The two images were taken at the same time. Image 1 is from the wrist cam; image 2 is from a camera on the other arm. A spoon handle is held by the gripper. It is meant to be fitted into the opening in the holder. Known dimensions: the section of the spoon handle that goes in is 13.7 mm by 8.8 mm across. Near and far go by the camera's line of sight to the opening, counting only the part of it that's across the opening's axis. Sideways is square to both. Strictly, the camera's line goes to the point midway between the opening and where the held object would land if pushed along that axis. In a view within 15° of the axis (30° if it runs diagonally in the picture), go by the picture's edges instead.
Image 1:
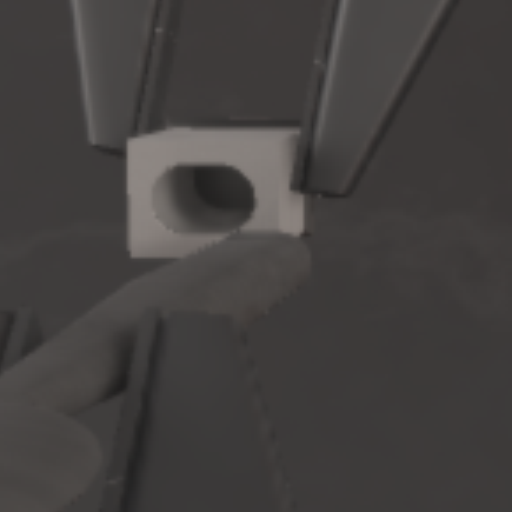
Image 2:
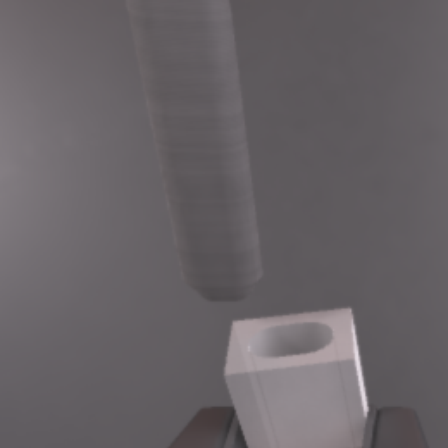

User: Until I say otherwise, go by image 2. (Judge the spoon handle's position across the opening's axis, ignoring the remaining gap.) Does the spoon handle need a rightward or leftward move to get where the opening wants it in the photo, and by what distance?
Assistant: Rightward, 9.0 mm
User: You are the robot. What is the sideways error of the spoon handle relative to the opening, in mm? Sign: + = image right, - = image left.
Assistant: -9.0 mm
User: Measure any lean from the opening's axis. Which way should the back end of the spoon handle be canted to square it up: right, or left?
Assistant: It should be canted left.
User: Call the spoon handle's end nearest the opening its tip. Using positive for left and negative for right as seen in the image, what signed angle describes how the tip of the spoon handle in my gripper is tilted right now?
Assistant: 6°
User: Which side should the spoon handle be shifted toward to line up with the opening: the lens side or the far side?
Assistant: the lens side
